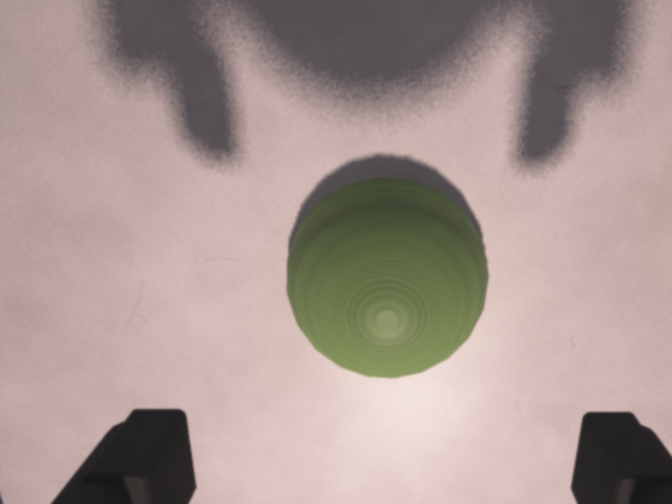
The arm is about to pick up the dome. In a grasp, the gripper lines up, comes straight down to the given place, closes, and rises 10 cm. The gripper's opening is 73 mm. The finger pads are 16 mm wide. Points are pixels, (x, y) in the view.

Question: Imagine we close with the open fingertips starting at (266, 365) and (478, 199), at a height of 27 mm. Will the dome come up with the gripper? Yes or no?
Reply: No
